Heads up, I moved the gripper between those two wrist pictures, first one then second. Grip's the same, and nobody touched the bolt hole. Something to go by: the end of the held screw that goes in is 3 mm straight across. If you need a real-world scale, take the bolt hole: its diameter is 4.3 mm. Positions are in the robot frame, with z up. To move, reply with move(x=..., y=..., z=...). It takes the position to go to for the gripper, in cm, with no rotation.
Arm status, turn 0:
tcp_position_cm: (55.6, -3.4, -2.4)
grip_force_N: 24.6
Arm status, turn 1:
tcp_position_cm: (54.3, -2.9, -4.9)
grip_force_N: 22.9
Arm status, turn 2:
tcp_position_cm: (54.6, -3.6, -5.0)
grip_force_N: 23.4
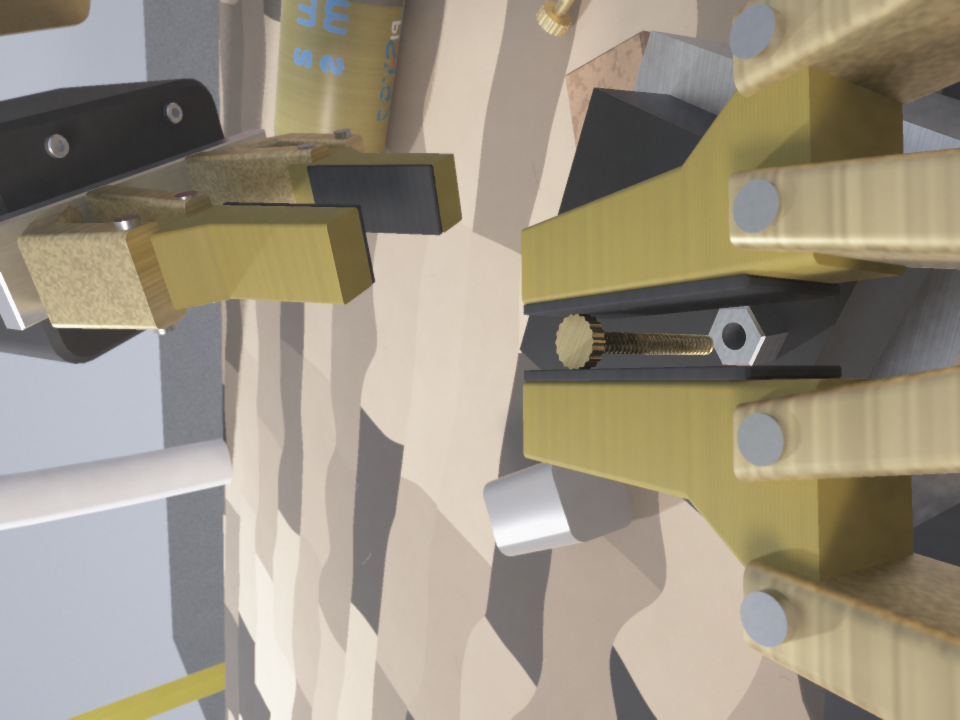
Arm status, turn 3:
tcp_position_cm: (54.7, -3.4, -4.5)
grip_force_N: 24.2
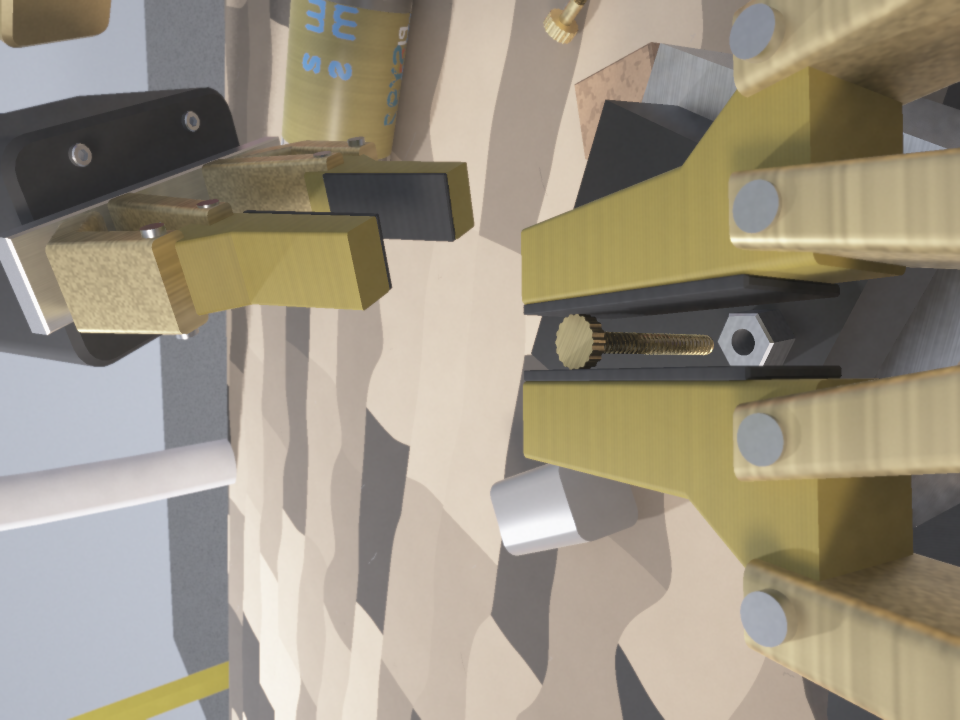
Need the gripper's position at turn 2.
(54.6, -3.6, -5.0)

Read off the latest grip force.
24.2 N

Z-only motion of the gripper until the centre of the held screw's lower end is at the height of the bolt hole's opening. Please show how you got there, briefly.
Now at (54.7, -3.4, -4.5)
Move by (0.0, 0.0, -1.2)
x: 54.7 + 0.0 = 54.7
y: -3.4 + 0.0 = -3.4
z: -4.5 - 1.2 = -5.7
So: move(x=54.7, y=-3.4, z=-5.7)
